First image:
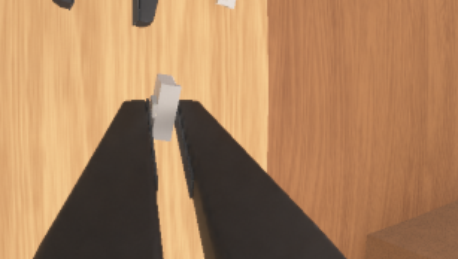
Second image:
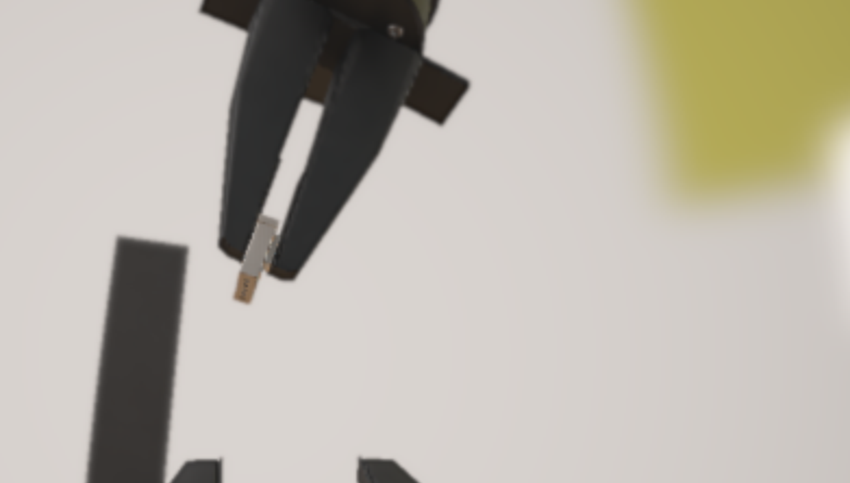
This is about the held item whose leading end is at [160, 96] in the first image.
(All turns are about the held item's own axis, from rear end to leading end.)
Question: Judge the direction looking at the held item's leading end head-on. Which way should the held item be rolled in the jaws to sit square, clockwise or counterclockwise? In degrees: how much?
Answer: 9 deg clockwise
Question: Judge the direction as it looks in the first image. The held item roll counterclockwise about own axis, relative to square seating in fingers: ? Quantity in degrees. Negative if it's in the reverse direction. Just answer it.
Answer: -9
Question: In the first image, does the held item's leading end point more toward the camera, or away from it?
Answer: Away
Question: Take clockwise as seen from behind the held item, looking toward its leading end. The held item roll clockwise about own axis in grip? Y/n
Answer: Yes
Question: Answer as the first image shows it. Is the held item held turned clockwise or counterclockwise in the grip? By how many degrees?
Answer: 9 deg clockwise
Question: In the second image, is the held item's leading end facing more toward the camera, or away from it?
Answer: Toward
